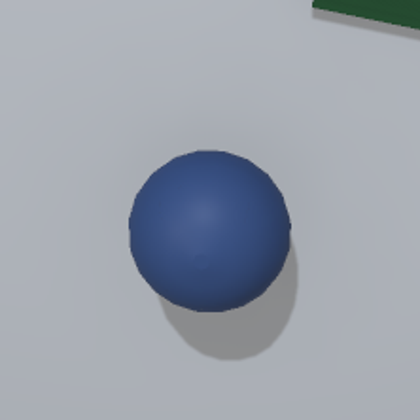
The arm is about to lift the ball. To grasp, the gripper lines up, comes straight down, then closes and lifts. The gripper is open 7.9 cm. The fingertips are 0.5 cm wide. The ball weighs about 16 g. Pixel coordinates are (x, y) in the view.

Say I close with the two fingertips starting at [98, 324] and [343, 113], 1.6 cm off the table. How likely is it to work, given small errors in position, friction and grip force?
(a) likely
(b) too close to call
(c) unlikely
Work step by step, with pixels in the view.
Way in: clear.
The fingers overlap it by 2.2 cm from their tips.
Width at the pads: 3.7 cm
Once gripped, the pads press on it head-on.
Weight: about 16 g
Center of mass: [210, 232], 0.0 cm horizontally from the middle of where it's gripped
The pads can hold that.
Answer: a
